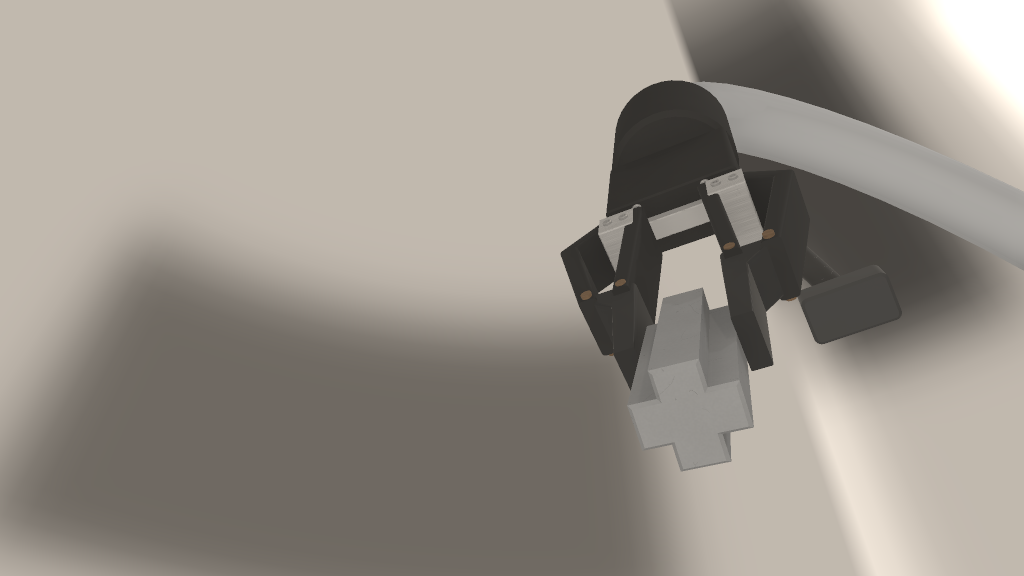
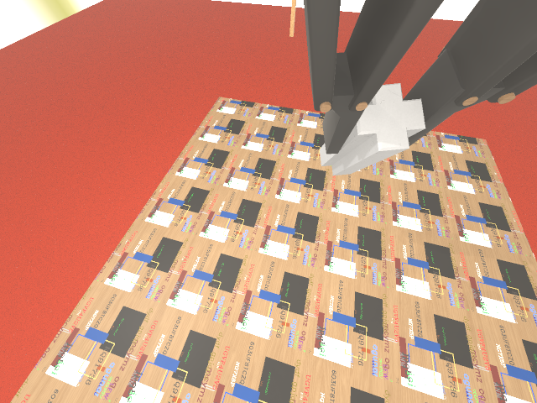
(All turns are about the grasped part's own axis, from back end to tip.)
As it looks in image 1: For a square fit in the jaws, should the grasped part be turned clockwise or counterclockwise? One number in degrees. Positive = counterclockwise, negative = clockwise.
3.1
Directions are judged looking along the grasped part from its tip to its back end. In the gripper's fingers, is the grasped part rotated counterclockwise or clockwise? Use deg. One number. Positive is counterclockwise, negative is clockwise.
-3.1
